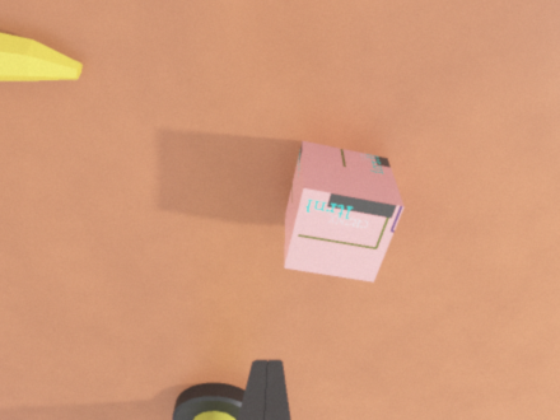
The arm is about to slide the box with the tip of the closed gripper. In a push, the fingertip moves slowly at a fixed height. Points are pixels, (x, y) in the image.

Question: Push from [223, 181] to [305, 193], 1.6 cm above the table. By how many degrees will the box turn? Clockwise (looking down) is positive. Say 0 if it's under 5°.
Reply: 0
